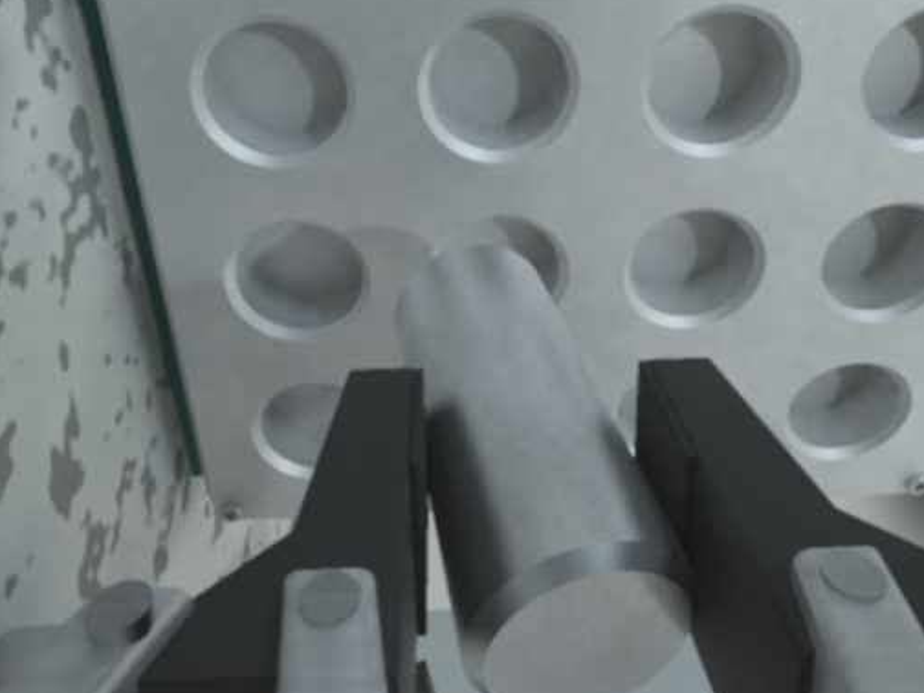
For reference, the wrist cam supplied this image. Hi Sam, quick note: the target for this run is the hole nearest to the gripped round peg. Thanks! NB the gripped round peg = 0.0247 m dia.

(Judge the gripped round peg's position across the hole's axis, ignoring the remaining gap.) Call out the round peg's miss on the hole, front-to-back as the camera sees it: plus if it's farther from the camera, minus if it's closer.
-12 mm
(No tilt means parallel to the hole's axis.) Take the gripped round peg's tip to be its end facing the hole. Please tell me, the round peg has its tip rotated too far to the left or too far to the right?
Too far to the left.
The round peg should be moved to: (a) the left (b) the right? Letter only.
b
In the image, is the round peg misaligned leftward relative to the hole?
Yes
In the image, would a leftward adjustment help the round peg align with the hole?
No
